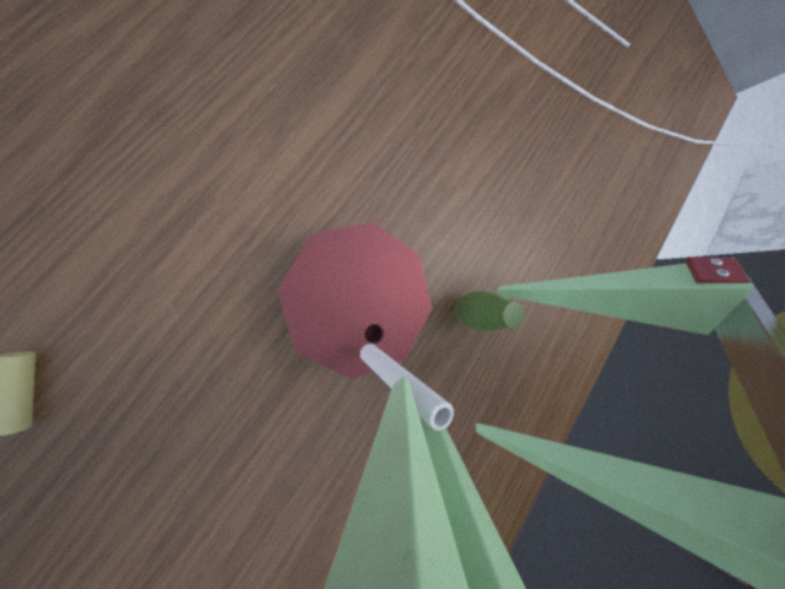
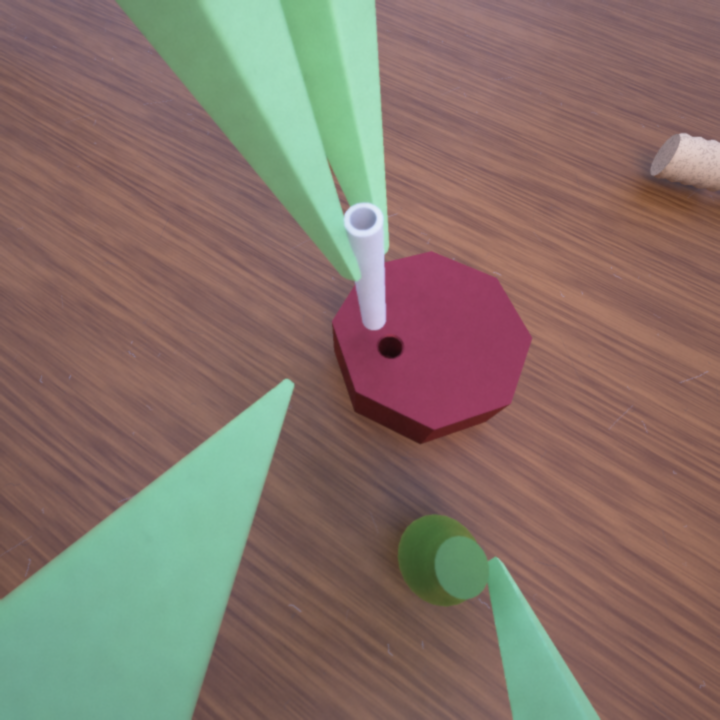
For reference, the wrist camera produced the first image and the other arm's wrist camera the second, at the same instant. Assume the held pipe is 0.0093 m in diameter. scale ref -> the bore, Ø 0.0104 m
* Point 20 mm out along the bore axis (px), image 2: [396, 322]
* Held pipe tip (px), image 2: [373, 319]
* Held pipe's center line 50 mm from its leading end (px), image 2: [366, 245]
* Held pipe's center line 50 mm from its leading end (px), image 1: [423, 400]

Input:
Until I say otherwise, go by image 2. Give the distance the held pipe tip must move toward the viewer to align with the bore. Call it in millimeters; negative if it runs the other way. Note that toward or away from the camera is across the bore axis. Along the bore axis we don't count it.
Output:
+4.4

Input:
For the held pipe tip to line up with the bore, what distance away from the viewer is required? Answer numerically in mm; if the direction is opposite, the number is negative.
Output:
-4.4
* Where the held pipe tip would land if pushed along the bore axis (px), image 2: [372, 333]
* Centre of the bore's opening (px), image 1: [374, 334]
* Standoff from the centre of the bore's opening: 11.9 mm
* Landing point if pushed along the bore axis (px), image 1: [363, 347]
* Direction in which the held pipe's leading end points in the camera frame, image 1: [-0.45, -0.15, 0.88]
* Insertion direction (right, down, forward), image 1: [-0.32, -0.02, 0.95]
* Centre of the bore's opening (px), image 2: [390, 346]

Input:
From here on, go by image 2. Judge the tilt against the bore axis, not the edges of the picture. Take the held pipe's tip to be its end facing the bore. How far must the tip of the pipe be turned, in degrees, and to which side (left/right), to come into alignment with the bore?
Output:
5 degrees, left

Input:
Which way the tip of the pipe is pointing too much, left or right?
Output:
It points too much to the right.
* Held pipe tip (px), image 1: [368, 352]

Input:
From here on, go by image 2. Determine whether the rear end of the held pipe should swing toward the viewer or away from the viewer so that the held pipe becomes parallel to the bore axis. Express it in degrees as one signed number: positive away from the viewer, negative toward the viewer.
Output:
+9

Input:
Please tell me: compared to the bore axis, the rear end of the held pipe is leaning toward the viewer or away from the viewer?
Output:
Toward
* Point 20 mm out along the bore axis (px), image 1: [385, 340]

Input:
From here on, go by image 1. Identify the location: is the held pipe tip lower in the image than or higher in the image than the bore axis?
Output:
Lower
